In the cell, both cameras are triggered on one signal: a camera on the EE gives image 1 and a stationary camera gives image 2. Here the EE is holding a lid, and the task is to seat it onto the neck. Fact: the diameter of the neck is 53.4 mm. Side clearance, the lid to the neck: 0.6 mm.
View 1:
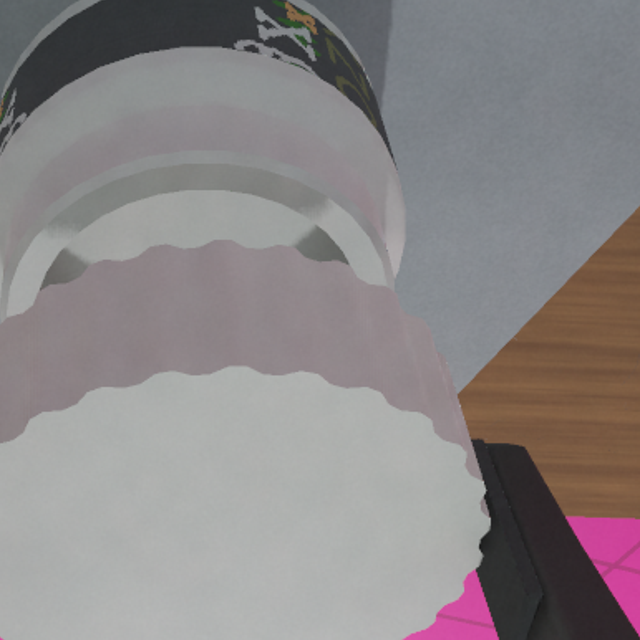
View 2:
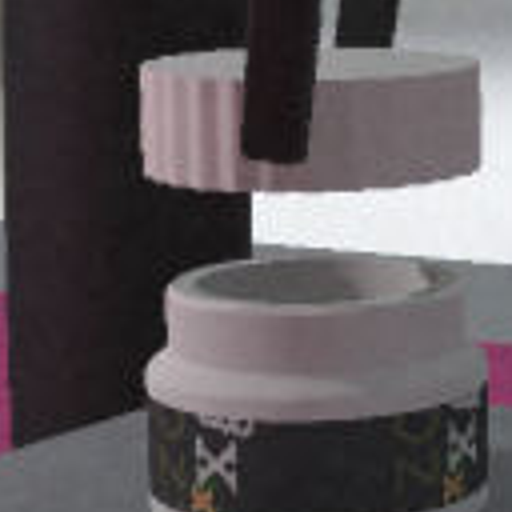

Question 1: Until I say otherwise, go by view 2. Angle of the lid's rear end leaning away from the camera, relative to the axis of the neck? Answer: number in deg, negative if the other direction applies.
-0.5
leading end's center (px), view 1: (204, 437)
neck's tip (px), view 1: (197, 325)
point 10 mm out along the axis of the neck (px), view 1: (200, 377)
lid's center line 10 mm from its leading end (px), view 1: (209, 500)
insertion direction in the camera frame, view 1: [-0.01, -0.73, 0.68]
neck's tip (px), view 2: (317, 279)
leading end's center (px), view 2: (314, 167)
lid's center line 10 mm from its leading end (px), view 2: (313, 112)
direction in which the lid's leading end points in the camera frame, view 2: [-0.01, 0.99, 0.16]
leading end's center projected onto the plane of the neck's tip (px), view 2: (316, 279)
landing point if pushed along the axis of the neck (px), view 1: (196, 325)
